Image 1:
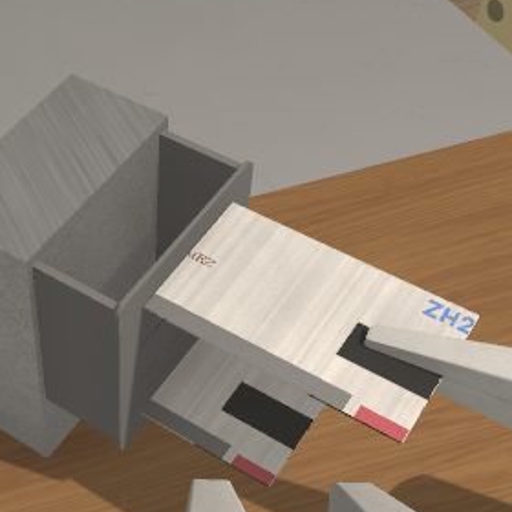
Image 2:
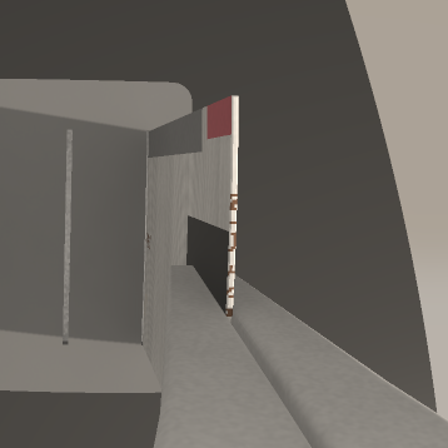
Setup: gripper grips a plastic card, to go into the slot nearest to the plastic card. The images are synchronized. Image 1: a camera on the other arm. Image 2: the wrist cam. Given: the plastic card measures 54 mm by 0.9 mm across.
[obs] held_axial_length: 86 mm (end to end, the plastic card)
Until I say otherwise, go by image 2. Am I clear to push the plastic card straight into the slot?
Yes. It's lined up and straight, so guide it straight in.
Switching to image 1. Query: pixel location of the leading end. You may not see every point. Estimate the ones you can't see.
(189, 253)
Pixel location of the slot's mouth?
(188, 252)
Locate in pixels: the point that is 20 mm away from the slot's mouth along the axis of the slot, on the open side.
(243, 279)
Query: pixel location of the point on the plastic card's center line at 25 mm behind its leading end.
(257, 286)
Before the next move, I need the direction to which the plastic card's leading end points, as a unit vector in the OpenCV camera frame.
[-0.81, -0.43, 0.40]
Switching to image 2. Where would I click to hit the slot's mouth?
(147, 239)
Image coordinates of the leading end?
(147, 239)
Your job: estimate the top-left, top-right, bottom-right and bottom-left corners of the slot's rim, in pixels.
(147, 134), (152, 134), (146, 341), (141, 341)
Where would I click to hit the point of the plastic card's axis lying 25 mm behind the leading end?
(161, 252)
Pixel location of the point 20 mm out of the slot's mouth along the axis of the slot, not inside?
(158, 249)
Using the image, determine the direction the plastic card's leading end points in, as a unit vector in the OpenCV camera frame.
[0.00, 0.03, 1.00]
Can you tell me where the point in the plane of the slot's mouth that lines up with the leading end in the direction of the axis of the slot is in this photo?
(147, 239)
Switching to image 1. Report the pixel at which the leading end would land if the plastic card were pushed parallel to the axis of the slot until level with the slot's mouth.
(188, 252)
